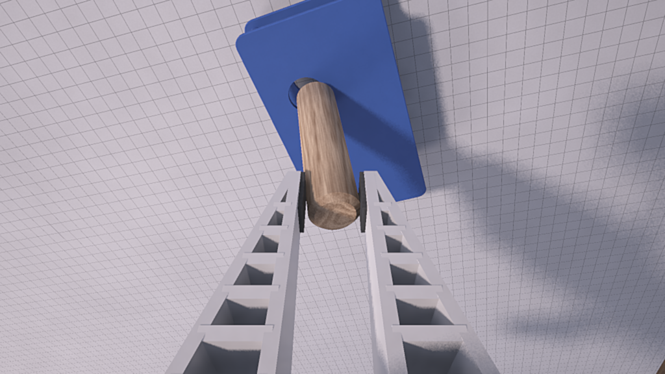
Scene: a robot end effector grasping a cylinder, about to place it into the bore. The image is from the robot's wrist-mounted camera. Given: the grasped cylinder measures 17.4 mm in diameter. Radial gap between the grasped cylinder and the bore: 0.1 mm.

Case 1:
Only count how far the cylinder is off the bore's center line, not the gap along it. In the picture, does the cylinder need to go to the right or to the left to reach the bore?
It needs to go to the left.
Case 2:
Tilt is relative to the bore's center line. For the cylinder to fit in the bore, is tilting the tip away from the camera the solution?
Yes
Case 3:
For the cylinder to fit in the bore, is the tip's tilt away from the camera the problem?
No
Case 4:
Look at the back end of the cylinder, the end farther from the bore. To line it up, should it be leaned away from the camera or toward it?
Toward it
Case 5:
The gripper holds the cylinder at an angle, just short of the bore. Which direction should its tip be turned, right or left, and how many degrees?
Right, 8.2 degrees
